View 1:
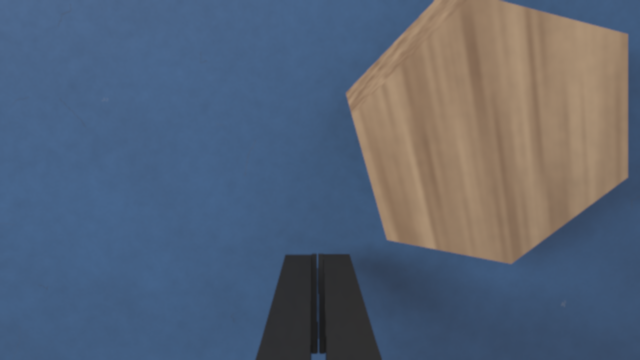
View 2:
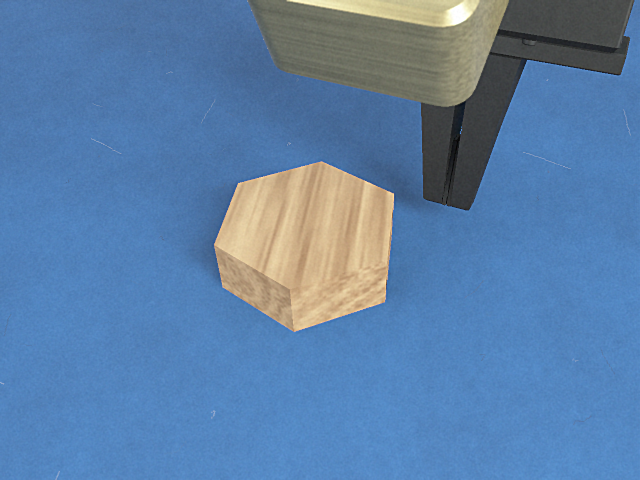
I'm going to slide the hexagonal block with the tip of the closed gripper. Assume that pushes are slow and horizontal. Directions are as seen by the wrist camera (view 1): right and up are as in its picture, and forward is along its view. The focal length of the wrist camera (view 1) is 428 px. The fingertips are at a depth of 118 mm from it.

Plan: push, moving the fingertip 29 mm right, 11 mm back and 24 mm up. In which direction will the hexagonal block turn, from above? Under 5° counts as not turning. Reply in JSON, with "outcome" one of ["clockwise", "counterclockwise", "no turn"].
{"outcome": "no turn"}

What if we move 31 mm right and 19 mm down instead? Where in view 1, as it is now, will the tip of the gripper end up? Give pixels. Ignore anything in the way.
(430, 328)

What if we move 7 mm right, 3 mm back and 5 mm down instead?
(344, 283)
